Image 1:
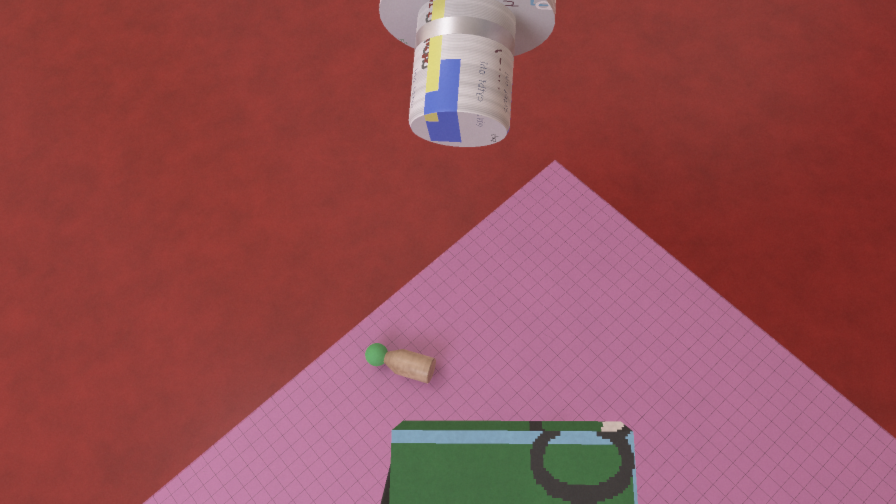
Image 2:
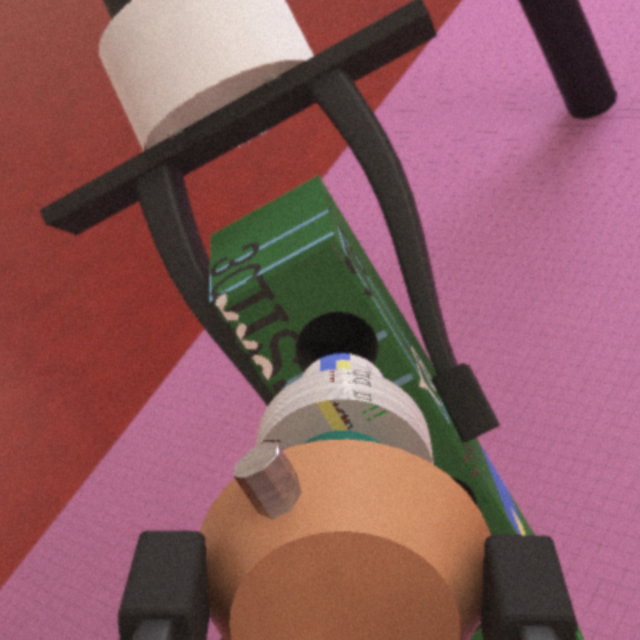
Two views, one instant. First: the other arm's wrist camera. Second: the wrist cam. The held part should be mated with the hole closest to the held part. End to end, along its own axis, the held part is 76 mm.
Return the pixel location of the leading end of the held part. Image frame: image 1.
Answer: [458, 130]
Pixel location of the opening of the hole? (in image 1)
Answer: [490, 429]
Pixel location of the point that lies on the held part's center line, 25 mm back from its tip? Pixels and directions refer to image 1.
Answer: [467, 8]
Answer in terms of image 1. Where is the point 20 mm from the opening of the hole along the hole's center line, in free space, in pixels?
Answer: [489, 325]
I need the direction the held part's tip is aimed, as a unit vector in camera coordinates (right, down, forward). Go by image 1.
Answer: [-0.07, 0.98, -0.20]
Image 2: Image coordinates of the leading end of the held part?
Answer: [342, 391]
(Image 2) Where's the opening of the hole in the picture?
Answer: [336, 349]
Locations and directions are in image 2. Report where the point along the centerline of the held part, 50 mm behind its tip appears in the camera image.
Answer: [343, 529]
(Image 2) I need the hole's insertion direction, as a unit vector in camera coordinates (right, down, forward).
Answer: [-0.04, -0.39, 0.92]
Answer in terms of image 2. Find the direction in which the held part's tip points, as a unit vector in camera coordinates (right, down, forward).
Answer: [0.06, -0.35, 0.94]
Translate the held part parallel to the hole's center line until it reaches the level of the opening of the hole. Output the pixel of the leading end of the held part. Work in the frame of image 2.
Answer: [320, 284]
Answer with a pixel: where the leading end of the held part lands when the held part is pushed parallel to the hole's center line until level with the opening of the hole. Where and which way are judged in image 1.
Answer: [456, 423]
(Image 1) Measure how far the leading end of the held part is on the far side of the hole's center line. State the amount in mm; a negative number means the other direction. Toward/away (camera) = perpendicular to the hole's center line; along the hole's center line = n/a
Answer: -18
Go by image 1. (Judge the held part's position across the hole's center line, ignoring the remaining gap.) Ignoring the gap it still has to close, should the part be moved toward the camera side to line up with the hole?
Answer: No
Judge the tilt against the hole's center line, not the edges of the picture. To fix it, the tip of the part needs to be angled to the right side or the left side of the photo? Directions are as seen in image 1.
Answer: It needs to be angled to the right side.
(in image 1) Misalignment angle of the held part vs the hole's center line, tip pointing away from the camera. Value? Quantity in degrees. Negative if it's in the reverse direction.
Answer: 5.1
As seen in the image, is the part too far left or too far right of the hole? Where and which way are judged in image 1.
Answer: Too far left
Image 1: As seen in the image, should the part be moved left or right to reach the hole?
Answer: Right
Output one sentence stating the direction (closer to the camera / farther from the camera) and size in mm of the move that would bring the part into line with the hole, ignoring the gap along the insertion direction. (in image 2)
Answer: Move it 19 mm farther from the camera.
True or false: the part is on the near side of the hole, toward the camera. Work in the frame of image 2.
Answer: True
